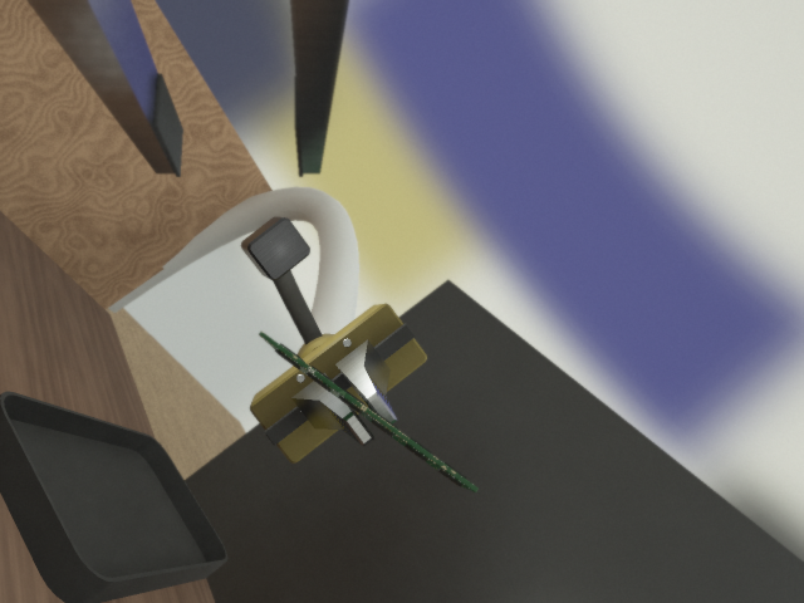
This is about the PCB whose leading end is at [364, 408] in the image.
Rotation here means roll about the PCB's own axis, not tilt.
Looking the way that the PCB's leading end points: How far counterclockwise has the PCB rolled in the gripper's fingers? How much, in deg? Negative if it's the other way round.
-17
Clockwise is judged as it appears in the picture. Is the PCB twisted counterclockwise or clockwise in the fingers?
Counterclockwise
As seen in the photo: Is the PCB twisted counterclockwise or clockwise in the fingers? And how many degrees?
17 degrees counterclockwise
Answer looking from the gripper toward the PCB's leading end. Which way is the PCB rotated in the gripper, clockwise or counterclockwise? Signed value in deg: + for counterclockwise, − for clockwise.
-17
